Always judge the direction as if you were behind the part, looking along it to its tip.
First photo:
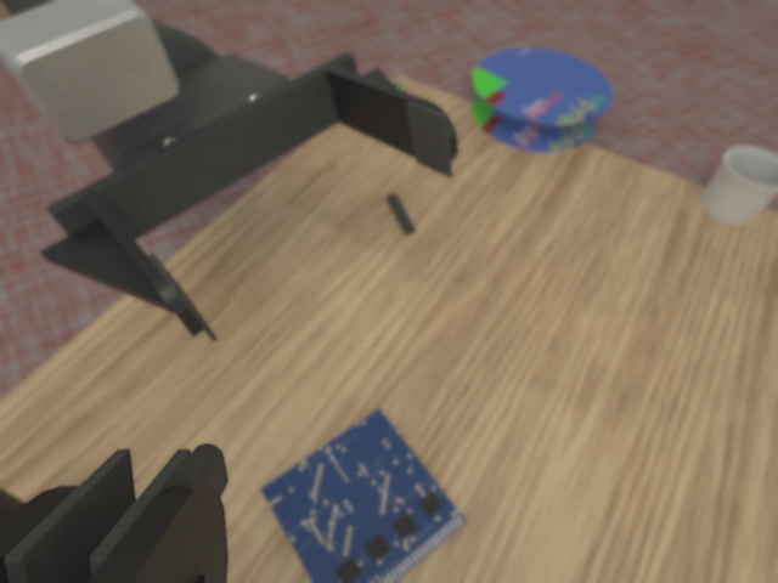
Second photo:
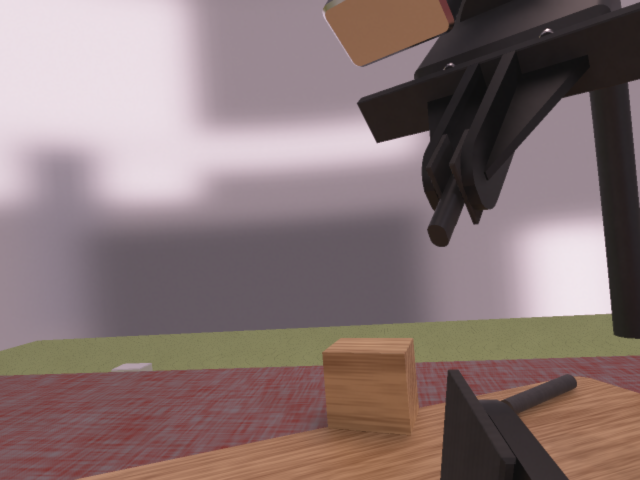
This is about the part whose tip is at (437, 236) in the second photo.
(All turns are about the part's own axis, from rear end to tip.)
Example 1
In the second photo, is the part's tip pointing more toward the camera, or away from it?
toward
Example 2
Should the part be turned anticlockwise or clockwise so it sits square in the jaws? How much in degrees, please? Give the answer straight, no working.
6° clockwise
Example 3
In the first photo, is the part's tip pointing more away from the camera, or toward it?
away
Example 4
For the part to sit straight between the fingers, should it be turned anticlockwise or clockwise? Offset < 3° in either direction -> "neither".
clockwise
